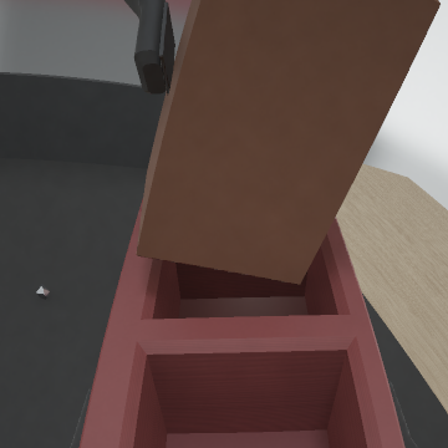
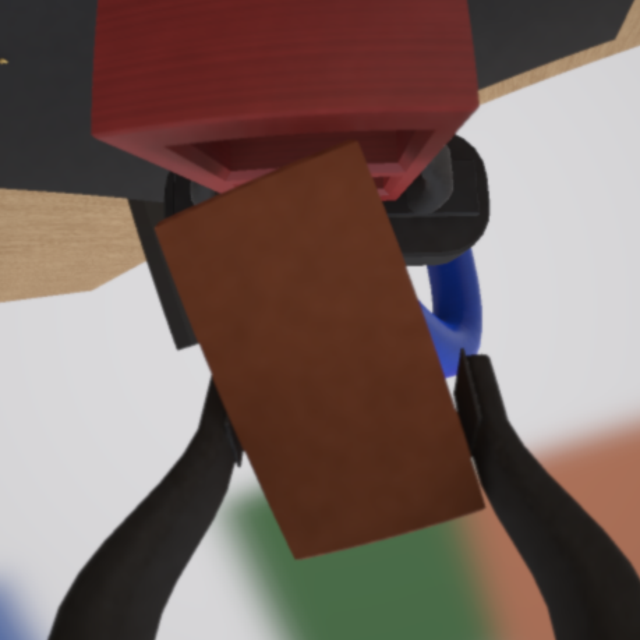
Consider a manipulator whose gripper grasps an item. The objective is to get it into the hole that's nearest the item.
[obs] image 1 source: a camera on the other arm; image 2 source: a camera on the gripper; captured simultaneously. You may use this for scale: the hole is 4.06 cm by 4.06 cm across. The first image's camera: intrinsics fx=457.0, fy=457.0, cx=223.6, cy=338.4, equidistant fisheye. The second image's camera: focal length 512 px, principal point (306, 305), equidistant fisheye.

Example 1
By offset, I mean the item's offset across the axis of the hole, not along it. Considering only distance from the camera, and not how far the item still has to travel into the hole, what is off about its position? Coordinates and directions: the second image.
It is too close to the camera
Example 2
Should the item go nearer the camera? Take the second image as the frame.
No
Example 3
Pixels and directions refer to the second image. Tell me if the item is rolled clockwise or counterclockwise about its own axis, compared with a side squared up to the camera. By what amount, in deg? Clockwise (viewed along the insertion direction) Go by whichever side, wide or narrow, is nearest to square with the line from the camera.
counterclockwise, 10°
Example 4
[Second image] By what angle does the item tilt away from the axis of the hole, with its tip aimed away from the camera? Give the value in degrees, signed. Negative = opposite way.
2
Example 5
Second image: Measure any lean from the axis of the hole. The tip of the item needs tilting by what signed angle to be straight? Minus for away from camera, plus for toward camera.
+2°
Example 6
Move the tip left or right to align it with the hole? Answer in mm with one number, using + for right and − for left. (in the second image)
6.9
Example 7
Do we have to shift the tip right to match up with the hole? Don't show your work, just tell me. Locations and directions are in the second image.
yes
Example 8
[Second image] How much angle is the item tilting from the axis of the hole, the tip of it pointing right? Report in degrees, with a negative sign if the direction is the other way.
-19
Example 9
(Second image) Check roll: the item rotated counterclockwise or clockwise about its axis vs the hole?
counterclockwise
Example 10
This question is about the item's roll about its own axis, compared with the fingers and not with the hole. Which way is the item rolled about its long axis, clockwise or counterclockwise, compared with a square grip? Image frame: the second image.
counterclockwise
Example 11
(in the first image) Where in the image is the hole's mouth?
(243, 253)
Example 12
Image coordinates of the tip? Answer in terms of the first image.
(215, 224)
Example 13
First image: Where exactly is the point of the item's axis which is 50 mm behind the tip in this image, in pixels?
(286, 26)
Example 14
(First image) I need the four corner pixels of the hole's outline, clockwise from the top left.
(169, 214), (313, 210), (339, 308), (151, 312)
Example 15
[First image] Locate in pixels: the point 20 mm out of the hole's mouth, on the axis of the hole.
(241, 181)
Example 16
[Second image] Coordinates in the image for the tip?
(273, 189)
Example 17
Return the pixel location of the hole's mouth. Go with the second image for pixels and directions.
(307, 159)
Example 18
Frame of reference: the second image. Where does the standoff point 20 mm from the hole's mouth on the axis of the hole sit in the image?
(311, 257)
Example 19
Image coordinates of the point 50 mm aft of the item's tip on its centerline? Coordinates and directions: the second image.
(363, 423)
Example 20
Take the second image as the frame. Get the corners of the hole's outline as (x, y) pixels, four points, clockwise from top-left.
(177, 147), (422, 132), (398, 171), (231, 179)
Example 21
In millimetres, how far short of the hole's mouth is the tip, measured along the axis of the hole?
6.3 mm
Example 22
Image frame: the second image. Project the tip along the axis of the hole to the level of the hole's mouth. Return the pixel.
(272, 157)
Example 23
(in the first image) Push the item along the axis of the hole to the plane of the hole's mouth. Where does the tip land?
(216, 245)
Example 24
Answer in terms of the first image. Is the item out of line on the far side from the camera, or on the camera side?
On the far side from the camera, 3.8 mm.
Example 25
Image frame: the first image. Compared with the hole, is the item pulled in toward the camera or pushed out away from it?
Pushed out
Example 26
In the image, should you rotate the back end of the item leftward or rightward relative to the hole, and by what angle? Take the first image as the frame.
Leftward, 19°
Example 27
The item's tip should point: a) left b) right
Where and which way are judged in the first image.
b
